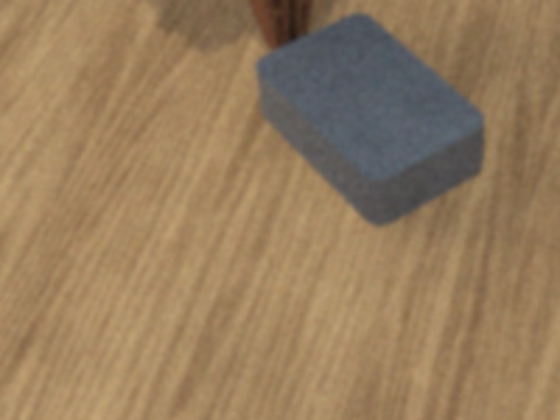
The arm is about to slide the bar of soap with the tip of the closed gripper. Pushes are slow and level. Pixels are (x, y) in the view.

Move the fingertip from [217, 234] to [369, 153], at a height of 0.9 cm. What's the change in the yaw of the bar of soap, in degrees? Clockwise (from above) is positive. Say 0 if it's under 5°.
-14
